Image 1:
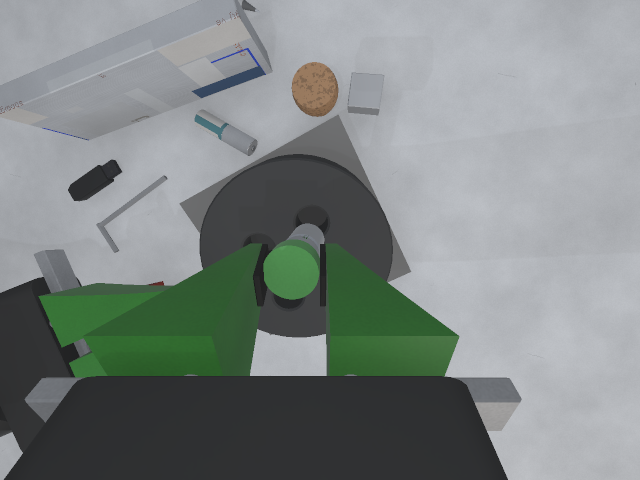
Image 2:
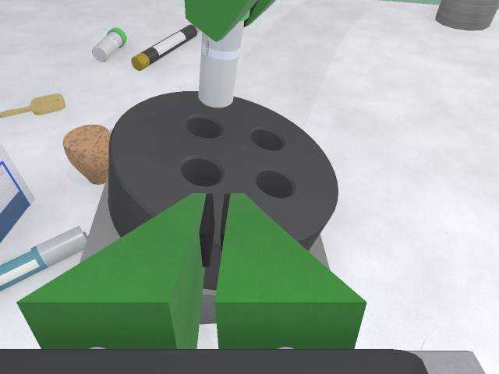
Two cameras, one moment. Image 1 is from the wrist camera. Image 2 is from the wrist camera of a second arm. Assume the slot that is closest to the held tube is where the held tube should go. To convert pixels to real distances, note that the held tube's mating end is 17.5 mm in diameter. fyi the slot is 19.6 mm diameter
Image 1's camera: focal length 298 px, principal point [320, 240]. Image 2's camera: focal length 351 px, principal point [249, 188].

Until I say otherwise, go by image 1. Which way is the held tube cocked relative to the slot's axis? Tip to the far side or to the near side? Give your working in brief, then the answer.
Tip at [308, 239]
50 mm back along its center line: [291, 271]
If it were straight, that would be at [303, 283]
The difference has a component of 10.1 px to the near side
At about 2.39 px/mm, that's 10.1 / 2.39 = 4.2 mm
Its rear end leans asin(4.2 / 50) = 5° that way, so its tip points to the far side
Answer: far side

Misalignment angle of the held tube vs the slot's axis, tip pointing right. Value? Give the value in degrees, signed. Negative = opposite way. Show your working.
Tip at [308, 239]
50 mm back along its center line: [291, 271]
If it were straight, that would be at [303, 283]
The difference has a component of 12.9 px left
At about 2.66 px/mm, that's 12.9 / 2.66 = 4.8 mm
Its rear end leans asin(4.8 / 50) = 6° that way, so its tip points right
Answer: +6

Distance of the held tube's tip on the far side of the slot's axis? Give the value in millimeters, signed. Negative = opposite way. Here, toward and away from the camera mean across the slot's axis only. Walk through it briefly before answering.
Image 1: tip at [308, 239], slot at [311, 223]
Image 2: tip at [215, 99], slot at [203, 125]
Let g be the gap along the axis, d the offset away from image 1's camera, and s the offset to the right in image 1
s ≈ -1.0 mm
In image 1 it looks 8.8 mm out along the axis: 0.28 g + 0.96 d + 0.01 s = 8.8
In image 2 it looks 14.5 mm out along the axis: 0.83 g - 0.26 d + 0.49 s = 14.5
Solving: g = 19.2 mm, d = 3.6 mm
Answer: +3.6
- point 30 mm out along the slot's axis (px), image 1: [310, 239]
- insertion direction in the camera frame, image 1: [0.00, -0.33, 0.94]
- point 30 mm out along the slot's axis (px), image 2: [215, 75]
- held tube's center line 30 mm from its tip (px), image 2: [221, 41]
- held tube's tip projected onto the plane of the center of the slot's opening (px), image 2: [208, 129]
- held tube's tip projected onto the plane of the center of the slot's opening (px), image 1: [309, 228]
